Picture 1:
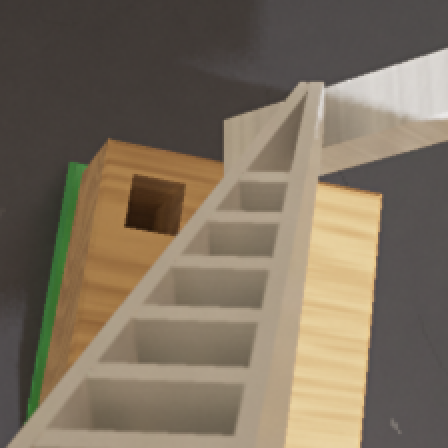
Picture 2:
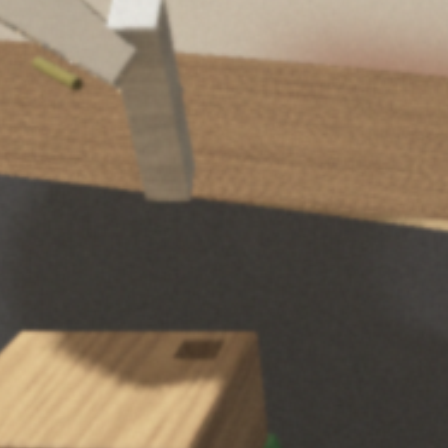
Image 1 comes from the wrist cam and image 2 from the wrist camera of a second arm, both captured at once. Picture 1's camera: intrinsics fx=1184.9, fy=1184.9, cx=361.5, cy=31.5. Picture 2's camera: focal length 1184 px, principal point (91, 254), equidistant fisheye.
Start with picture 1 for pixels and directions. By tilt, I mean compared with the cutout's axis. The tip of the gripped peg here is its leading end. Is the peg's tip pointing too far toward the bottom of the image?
Yes
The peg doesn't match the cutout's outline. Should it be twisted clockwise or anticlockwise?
clockwise
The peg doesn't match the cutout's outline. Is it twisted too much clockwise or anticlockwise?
anticlockwise
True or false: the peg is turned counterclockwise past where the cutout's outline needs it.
True
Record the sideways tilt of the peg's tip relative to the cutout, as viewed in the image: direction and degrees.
Left, 34°
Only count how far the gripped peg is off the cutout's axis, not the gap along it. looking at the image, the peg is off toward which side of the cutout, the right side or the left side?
the right side
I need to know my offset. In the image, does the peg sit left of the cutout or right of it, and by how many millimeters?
Right of it, 4.4 mm
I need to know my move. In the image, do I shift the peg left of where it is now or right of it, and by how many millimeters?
Left of it, 4.4 mm
